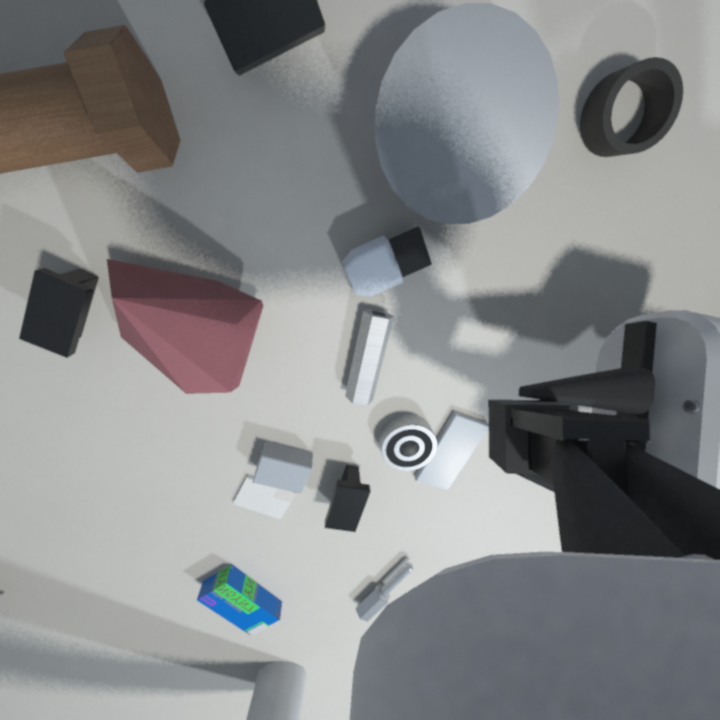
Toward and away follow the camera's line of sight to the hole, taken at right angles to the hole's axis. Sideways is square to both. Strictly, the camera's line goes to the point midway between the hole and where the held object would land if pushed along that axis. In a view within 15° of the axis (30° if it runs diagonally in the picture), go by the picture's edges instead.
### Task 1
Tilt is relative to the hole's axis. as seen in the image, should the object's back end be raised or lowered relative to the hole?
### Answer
it should be lowered.
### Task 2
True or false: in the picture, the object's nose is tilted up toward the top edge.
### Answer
False
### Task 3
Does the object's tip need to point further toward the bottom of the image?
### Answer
No
